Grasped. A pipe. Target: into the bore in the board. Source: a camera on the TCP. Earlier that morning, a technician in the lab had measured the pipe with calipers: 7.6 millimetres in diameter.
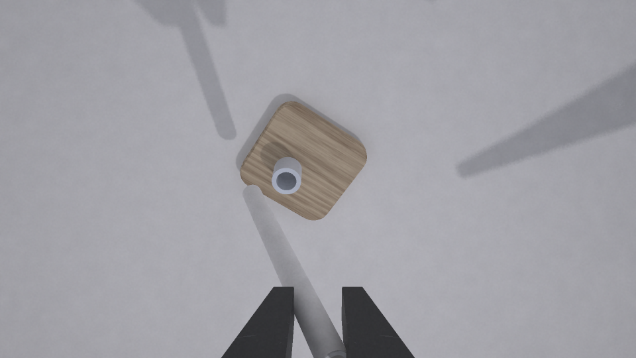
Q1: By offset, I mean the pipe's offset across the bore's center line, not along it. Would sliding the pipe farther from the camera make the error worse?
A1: Yes
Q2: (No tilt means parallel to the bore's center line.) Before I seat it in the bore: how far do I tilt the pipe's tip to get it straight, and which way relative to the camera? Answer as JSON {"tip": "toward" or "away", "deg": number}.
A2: {"tip": "toward", "deg": 6}
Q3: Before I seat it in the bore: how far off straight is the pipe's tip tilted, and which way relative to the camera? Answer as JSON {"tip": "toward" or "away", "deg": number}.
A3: {"tip": "away", "deg": 6}
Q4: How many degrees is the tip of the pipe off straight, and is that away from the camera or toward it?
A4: 6°, away from the camera
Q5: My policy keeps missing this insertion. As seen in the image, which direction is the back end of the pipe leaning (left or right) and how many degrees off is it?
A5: Right, 18 degrees
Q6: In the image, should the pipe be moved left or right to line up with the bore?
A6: Right
